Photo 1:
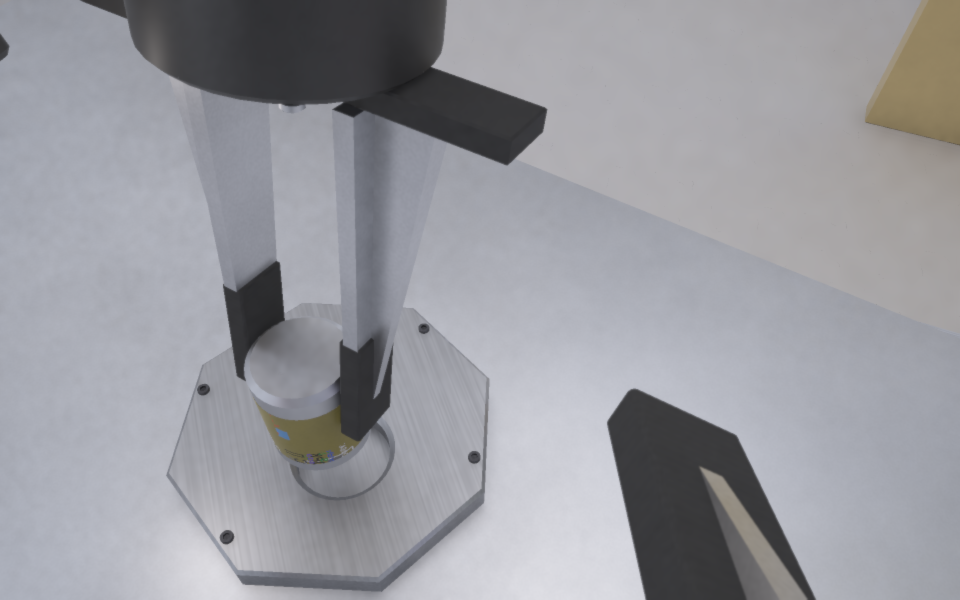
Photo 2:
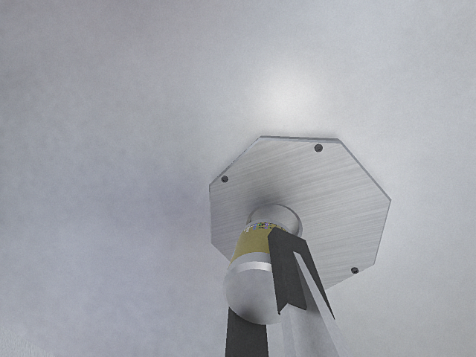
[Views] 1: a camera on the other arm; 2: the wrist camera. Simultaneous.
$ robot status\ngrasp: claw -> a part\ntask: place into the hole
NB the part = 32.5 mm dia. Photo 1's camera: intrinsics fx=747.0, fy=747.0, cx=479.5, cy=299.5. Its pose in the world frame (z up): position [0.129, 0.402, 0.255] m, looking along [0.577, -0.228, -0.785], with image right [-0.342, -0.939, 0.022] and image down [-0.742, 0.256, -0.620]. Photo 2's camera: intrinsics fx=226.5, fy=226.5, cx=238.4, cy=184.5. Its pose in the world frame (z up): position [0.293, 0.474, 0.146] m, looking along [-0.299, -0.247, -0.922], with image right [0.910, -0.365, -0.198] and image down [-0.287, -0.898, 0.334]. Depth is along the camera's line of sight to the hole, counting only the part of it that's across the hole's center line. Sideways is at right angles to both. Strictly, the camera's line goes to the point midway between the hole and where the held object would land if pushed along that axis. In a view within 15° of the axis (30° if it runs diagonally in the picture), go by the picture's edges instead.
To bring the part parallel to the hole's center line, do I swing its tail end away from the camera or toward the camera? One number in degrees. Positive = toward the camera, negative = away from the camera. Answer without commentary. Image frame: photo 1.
1.2

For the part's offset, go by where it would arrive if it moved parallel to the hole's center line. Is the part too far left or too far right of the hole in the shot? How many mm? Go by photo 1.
Left, 4.0 mm

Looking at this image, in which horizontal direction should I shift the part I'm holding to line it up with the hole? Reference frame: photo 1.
To the right.

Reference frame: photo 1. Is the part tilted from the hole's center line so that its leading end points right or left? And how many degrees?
1.1 degrees right

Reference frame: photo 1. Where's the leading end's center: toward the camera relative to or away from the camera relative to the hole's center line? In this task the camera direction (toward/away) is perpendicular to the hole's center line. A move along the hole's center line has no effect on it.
Toward

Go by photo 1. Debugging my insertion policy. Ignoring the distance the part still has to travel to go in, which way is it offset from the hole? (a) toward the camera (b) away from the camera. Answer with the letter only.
a
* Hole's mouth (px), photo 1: (342, 450)
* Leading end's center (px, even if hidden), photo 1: (323, 428)
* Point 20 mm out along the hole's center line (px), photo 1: (335, 422)
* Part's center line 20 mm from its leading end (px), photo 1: (313, 396)
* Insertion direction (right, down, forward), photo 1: [-0.02, 0.62, 0.78]
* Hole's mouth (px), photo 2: (273, 228)
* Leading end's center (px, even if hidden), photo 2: (266, 242)
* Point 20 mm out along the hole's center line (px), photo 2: (271, 246)
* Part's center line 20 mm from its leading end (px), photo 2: (263, 264)
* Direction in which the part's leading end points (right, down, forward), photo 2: [0.19, -0.31, 0.93]
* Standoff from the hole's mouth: 2.16 cm
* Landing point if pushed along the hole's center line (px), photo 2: (269, 224)
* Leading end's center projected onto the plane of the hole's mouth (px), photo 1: (332, 457)

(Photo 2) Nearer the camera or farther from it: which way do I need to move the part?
Farther from it.

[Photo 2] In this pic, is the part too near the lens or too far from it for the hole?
Too near
